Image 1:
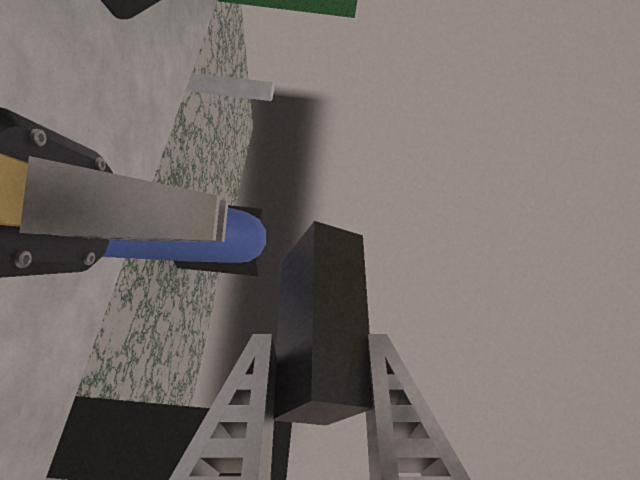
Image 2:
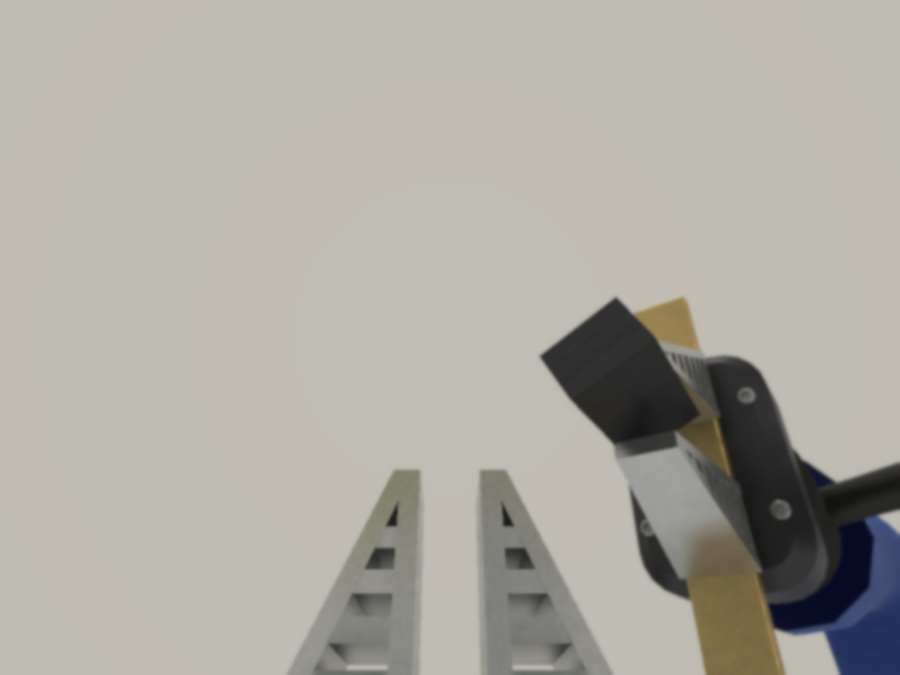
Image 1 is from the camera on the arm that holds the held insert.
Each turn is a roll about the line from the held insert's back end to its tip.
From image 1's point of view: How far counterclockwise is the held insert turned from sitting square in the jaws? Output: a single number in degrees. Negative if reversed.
-26
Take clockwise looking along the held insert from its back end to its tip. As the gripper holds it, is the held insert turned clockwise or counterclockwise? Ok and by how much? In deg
Clockwise, 26°
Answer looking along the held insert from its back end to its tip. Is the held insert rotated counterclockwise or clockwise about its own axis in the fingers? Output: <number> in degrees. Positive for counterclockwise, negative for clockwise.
-26
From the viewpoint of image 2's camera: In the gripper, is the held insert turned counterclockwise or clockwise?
Counterclockwise
